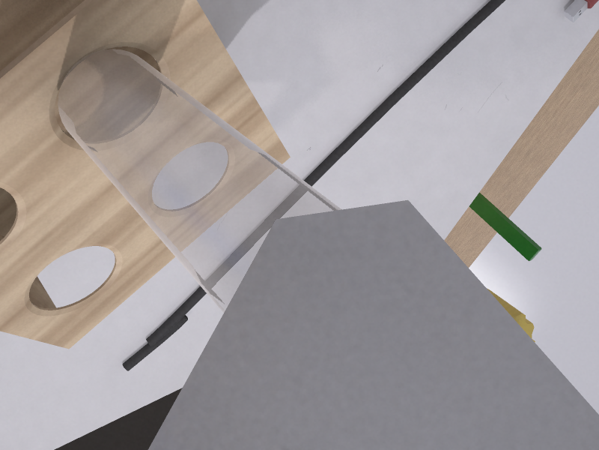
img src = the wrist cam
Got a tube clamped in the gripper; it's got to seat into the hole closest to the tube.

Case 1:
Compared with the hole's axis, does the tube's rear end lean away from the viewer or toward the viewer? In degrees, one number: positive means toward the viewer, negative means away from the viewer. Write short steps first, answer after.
If it were straight, the tube would be seen about 46° from end-on
It's seen about 29° from end-on
Its rear end leans 46 - 29 = 17° toward the viewer, so its tip points away from the viewer
Answer: 17
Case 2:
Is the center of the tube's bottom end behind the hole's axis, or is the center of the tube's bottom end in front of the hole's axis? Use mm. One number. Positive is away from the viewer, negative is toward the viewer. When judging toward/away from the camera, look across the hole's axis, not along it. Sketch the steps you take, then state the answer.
Tip at [109, 99], hole at [113, 99]
Gap along the axis ≈ 3.3 mm
Pushed straight in, it lands at [102, 90]
Its miss has a component of 13.5 px toward the viewer
Scale that way ≈ 3.27 px/mm
Offset = 13.5 / 3.27 = 4.1 mm
Answer: -4.1
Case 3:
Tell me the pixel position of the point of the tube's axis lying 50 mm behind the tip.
[221, 203]
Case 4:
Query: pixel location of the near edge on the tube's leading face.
[79, 64]
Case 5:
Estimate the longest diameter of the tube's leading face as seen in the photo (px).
93 px
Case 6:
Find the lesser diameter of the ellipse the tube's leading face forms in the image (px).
86 px
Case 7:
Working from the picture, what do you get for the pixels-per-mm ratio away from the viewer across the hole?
3.2
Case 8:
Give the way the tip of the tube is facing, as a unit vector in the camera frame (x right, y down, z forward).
[-0.58, -0.49, 0.66]
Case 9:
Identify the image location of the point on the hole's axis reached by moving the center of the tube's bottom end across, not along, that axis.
[120, 108]
